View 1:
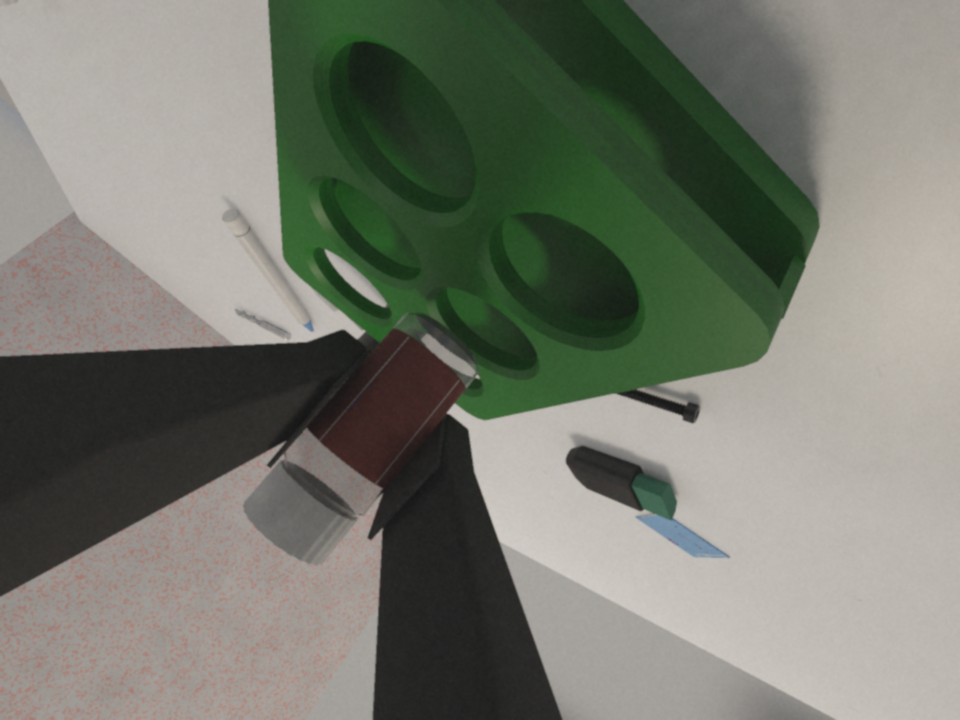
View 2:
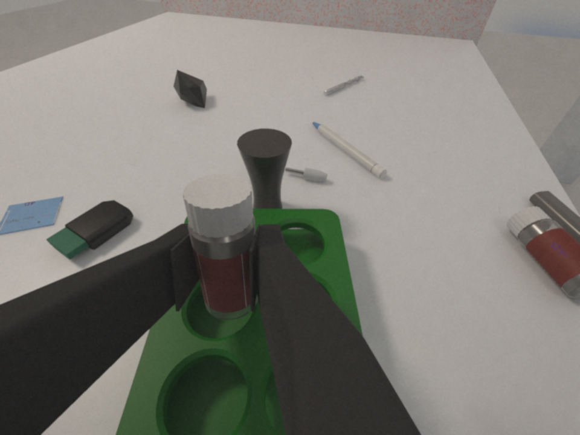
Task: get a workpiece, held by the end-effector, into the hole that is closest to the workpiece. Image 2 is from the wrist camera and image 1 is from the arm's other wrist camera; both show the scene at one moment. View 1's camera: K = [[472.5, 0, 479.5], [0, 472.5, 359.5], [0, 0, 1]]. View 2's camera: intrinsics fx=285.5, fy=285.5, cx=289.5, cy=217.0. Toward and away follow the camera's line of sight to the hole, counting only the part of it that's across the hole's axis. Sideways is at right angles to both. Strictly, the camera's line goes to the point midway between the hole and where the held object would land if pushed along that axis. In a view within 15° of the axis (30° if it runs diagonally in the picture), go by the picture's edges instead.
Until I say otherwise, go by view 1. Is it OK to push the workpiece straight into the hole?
Not yet. Tilt the workpiece's rear end 2.1 deg right and 9.0 deg to the near side, pivoting on its leading end. Shift the workpiece 7 mm right and 3 mm to the far side. Then slide it straight in.
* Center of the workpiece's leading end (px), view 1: [446, 339]
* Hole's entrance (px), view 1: [481, 336]
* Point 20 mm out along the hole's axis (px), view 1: [439, 392]
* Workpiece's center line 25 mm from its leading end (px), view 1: [384, 413]
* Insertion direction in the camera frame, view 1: [0.55, -0.75, 0.37]
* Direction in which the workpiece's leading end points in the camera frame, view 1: [0.61, -0.76, 0.23]
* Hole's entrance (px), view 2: [220, 303]
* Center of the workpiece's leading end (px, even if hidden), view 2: [232, 299]
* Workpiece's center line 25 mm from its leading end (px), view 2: [227, 262]
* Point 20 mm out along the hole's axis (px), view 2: [213, 281]
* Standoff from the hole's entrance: 8 mm
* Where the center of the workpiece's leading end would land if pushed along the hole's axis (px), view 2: [234, 307]
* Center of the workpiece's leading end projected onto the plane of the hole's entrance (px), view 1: [463, 316]
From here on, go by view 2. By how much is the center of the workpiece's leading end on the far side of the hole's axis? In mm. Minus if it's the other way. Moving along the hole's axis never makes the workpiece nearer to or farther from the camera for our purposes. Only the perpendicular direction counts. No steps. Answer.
-5
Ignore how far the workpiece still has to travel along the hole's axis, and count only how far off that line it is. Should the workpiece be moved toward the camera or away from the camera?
away from the camera
